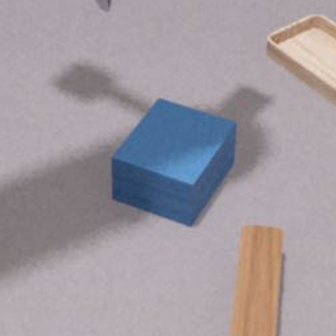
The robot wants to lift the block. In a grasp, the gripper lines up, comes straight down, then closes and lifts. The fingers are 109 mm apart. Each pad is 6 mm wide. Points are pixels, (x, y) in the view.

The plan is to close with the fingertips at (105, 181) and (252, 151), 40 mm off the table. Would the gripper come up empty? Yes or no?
Yes
